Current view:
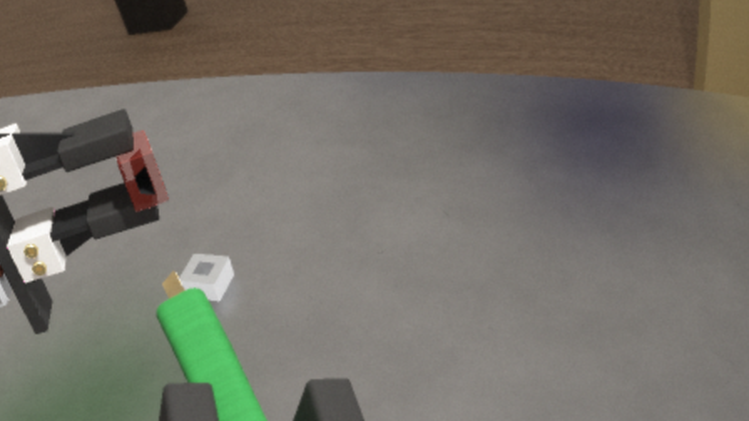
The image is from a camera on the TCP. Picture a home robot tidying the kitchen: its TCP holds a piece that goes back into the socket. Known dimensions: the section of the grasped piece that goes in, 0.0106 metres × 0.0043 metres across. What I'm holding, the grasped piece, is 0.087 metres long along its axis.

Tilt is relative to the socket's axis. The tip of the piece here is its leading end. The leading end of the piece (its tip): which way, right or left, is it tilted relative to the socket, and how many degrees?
Left, 6.4°
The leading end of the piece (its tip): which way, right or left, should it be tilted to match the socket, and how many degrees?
Right, 6.4°
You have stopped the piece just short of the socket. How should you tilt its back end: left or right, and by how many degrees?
Left, 6.4°
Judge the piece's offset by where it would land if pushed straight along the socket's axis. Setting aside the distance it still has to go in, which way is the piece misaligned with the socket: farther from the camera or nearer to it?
Farther
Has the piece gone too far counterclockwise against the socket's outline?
Yes
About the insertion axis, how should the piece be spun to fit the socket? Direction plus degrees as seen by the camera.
CW 8.4°
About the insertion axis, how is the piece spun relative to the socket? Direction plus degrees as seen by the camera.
CCW 8.4°
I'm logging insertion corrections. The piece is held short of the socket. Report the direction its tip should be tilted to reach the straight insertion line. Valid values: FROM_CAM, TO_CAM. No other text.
FROM_CAM
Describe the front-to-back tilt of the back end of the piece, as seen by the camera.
Leaning away from the camera
